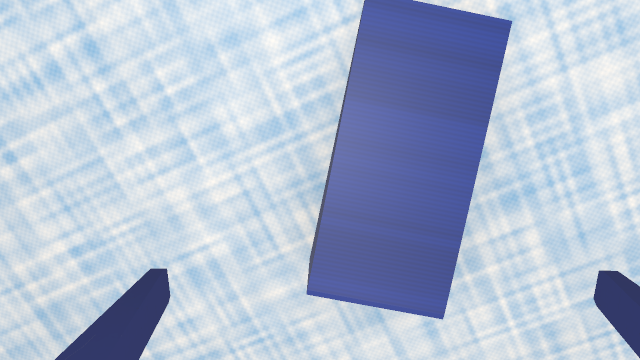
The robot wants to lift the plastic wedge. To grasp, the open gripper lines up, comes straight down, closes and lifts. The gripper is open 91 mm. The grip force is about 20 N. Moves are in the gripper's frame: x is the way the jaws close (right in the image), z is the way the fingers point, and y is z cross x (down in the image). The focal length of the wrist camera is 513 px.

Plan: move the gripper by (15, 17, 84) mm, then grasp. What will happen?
It's held firmly, and lifts cleanly.
